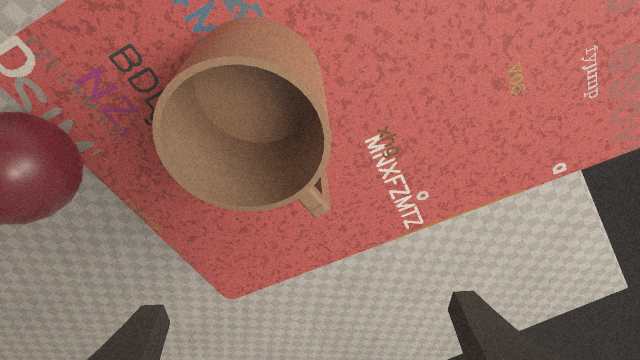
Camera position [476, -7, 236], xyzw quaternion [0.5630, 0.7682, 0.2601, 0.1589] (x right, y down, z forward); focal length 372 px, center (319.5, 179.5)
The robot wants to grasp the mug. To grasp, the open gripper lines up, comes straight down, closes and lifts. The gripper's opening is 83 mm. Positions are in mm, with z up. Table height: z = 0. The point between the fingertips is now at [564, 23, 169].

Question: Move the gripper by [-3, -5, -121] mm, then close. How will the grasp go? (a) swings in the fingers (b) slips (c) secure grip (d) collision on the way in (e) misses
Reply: c

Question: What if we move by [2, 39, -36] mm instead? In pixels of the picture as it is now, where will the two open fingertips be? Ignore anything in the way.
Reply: [296, 251] and [503, 243]

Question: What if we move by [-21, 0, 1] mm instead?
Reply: [173, 265] and [492, 252]
